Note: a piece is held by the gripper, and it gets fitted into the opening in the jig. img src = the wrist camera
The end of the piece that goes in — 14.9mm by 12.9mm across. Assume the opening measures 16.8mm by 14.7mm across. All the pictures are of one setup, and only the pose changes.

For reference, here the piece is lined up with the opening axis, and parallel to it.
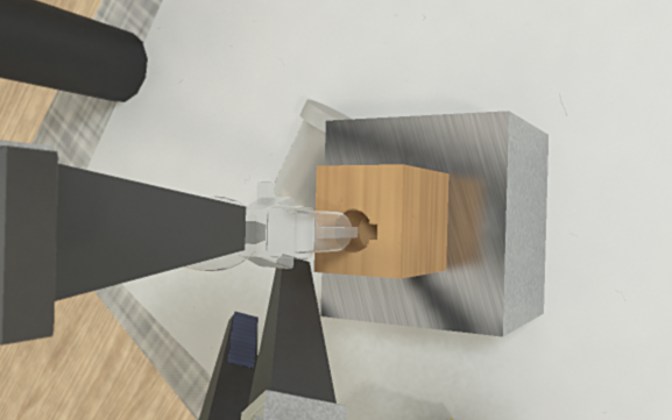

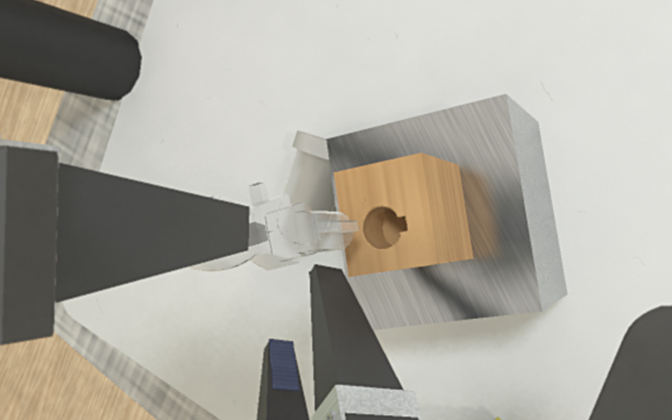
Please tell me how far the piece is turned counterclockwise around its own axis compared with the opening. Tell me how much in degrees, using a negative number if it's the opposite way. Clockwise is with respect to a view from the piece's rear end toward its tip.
+4
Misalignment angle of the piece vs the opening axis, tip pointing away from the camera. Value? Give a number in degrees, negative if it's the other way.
-3
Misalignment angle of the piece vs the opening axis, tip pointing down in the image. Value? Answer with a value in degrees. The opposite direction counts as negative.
-1
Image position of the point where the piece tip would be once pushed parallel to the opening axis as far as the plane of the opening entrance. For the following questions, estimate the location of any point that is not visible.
[358, 231]
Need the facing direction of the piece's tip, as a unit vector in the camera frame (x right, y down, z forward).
[0.43, 0.01, 0.90]

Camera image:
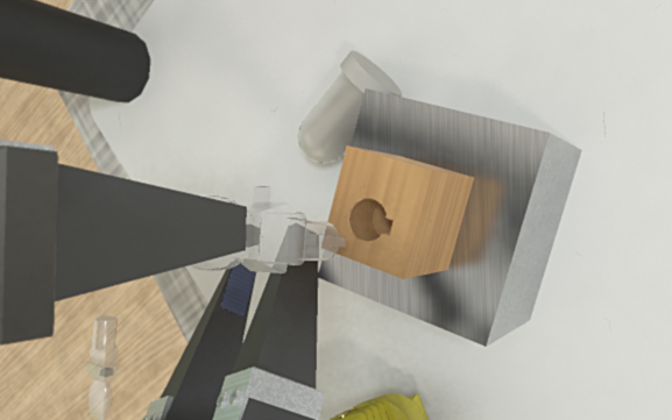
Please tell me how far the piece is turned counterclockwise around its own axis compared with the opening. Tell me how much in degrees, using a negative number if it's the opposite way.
+15
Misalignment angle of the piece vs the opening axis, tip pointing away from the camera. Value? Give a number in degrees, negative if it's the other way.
+5
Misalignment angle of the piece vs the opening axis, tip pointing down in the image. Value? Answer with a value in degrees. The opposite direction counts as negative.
+4
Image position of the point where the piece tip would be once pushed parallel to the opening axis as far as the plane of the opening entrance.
[345, 239]
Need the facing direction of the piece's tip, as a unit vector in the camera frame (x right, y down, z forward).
[0.36, 0.07, 0.93]

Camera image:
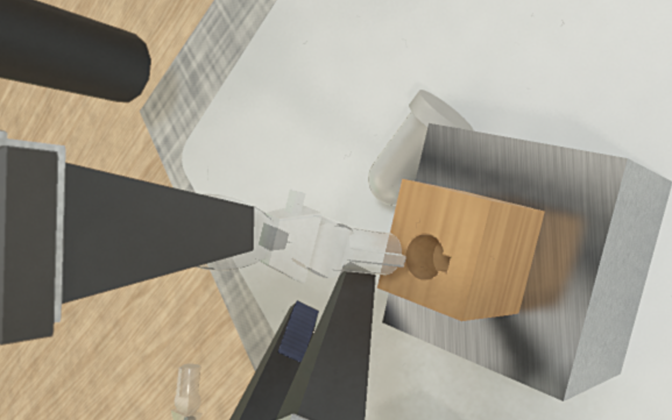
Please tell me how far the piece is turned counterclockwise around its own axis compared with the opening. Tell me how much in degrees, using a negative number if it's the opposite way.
-1
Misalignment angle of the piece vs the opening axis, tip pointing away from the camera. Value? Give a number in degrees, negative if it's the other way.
-11
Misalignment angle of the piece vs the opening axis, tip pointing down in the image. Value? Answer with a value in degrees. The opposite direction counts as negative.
+4
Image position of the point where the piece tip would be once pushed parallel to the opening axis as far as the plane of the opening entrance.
[412, 254]
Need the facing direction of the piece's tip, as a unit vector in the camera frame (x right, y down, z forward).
[0.72, 0.13, 0.68]

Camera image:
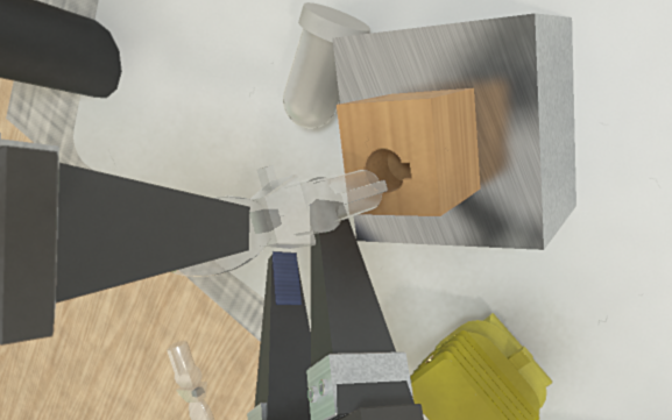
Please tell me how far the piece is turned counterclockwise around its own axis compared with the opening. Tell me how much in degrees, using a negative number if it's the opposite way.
+12
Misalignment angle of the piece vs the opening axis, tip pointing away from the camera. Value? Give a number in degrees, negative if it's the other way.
-11
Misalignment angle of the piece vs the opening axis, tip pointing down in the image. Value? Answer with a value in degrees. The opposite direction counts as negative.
+5
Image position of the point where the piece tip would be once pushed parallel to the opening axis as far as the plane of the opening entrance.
[384, 181]
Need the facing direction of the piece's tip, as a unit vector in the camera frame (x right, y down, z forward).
[0.60, -0.24, 0.76]

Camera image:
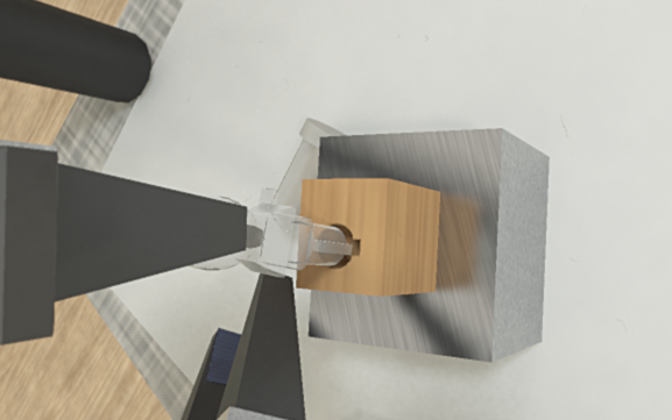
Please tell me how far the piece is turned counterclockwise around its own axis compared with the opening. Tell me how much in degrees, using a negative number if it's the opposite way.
-6
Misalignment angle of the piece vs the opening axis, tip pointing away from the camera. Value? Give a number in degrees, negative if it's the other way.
+4
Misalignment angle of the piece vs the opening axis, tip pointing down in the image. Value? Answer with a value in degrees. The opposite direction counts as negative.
+2
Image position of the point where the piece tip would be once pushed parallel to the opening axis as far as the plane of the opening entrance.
[335, 246]
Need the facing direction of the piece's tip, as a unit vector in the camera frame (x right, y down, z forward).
[0.40, 0.10, 0.91]

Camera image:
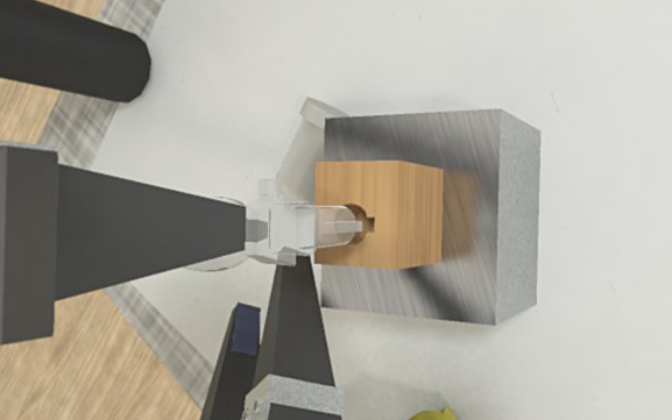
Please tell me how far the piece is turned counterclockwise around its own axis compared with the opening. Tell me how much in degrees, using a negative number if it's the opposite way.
0
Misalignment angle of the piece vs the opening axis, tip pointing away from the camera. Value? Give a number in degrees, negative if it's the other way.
-2
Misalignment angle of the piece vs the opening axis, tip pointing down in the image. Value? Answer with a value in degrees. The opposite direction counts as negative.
-2
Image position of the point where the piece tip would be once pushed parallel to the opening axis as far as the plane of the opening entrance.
[367, 224]
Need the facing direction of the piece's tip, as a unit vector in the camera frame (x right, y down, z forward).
[0.46, -0.03, 0.89]

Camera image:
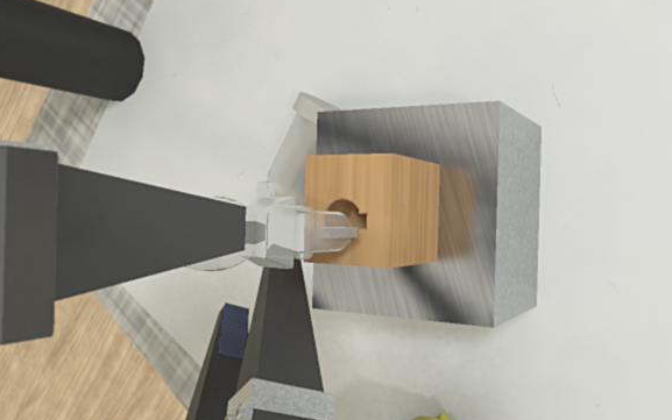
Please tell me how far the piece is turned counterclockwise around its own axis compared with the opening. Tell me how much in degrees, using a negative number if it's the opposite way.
0
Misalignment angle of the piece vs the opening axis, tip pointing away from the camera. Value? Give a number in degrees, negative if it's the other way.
0
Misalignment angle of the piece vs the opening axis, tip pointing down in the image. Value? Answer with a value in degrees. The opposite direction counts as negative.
0
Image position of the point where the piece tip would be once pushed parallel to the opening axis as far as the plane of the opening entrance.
[348, 231]
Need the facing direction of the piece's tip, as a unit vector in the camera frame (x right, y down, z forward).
[0.43, 0.01, 0.90]
